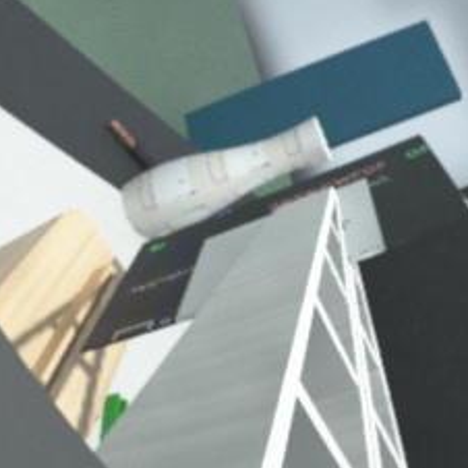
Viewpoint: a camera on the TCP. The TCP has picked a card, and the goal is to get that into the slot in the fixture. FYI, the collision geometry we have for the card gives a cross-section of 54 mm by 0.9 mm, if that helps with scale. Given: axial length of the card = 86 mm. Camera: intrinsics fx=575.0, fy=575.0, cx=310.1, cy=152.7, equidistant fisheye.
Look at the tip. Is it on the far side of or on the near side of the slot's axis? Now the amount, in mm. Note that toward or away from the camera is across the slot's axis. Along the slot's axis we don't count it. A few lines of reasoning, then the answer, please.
Tip at [115, 290], slot at [81, 330]
Gap along the axis ≈ 5.2 mm
Pushed straight in, it lands at [100, 297]
Its miss has a component of 30.9 px to the far side
Scale that way ≈ 2.21 px/mm
Offset = 30.9 / 2.21 = 14.0 mm
Answer: Far side, 14.0 mm

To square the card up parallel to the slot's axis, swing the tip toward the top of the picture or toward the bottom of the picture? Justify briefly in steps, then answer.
Tip at [115, 290]
50 mm back along its center line: [296, 223]
If it were straight, that would be at [290, 212]
The difference has a component of 12.8 px toward the bottom of the picture
At about 4.36 px/mm, that's 12.8 / 4.36 = 2.9 mm
Its tail end leans asin(2.9 / 50) = 3° that way, so its tip points toward the top of the picture
Answer: Down
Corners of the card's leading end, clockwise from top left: [140, 245], [142, 248], [83, 350], [81, 347]
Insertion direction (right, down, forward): [-0.89, 0.43, 0.14]
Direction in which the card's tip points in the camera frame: [-0.92, 0.37, 0.11]
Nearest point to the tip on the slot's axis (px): [97, 324]
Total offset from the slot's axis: 15.1 mm
